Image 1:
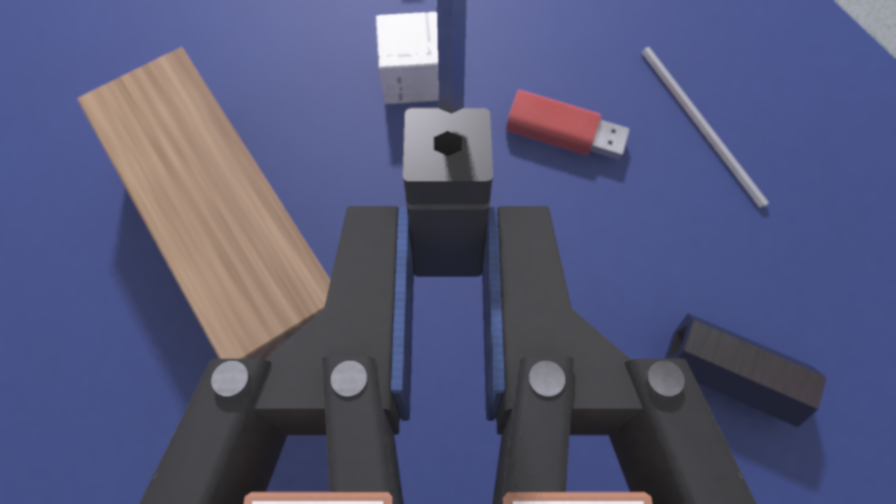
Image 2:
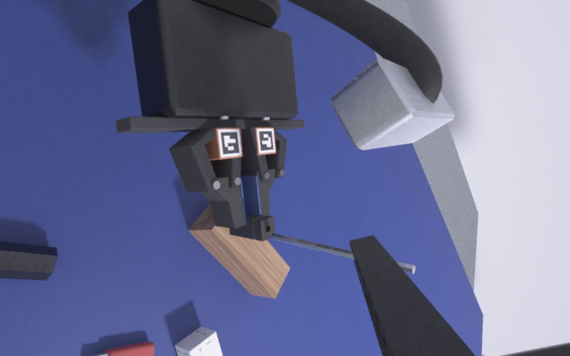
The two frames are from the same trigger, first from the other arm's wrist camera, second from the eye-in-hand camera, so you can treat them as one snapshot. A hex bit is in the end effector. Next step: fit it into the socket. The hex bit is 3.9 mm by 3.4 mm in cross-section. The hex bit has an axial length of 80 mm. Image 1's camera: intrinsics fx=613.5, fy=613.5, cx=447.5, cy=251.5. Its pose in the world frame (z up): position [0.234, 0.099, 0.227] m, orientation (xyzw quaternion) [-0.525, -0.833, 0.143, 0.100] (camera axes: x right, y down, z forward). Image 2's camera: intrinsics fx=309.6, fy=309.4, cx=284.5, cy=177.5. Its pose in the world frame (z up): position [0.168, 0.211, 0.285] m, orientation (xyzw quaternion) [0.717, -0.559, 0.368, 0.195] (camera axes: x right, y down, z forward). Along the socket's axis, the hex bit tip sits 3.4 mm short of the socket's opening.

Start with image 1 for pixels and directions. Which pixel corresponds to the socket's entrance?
(447, 143)
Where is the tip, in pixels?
(451, 104)
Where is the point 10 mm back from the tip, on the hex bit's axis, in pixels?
(451, 44)
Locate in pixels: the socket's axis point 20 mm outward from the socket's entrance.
(447, 25)
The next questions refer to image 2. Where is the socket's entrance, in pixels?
(268, 228)
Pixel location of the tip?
(272, 236)
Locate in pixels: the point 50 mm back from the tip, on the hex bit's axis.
(350, 254)
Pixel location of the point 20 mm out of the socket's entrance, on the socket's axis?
(295, 233)
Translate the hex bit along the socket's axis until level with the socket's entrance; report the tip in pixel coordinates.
(268, 235)
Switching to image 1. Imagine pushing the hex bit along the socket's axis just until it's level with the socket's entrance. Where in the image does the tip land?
(450, 121)
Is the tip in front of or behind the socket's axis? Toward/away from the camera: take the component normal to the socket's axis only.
behind
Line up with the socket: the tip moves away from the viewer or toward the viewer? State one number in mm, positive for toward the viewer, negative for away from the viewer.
+3.9
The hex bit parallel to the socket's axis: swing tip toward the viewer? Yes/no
no
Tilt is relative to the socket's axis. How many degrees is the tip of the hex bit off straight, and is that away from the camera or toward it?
2.6°, toward the camera
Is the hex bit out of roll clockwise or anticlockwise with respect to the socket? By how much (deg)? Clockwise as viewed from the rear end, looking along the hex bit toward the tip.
anticlockwise, 2.2°
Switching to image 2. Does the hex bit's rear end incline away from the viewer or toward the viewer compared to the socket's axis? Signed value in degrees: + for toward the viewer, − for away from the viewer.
-1.1
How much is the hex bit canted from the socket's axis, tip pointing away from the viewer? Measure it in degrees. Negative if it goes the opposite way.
-1.1
